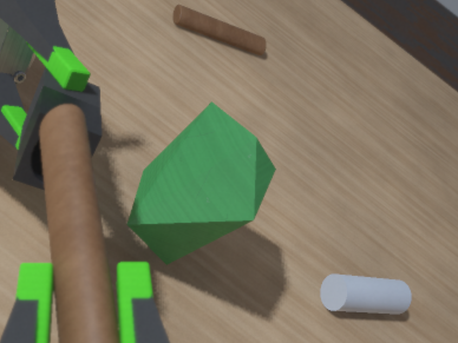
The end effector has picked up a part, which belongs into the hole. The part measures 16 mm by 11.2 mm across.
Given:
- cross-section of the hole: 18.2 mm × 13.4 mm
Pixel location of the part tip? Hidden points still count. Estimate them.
(62, 126)
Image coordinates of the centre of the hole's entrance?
(56, 158)
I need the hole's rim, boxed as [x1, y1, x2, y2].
[31, 130, 82, 184]
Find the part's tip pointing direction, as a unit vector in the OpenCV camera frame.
[-0.19, -0.78, 0.60]
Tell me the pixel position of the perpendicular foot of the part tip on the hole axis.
(55, 172)
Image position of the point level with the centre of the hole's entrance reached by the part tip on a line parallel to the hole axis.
(63, 113)
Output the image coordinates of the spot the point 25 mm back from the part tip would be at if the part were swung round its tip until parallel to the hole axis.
(59, 177)
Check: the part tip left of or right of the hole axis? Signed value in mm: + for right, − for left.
0.9
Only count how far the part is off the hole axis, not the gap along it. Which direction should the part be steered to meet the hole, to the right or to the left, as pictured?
It should be steered to the left.
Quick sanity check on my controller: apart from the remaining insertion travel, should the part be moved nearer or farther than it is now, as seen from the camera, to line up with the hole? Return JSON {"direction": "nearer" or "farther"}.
{"direction": "farther"}
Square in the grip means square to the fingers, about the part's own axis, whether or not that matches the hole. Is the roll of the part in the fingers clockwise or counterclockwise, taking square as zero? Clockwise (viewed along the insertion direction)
Clockwise
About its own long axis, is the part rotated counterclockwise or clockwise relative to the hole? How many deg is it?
4° counterclockwise
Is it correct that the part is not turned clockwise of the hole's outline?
Yes
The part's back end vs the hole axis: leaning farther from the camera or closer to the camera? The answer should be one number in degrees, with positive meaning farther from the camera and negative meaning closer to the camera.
15
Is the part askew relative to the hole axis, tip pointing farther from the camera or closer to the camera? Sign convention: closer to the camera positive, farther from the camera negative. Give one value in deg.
15
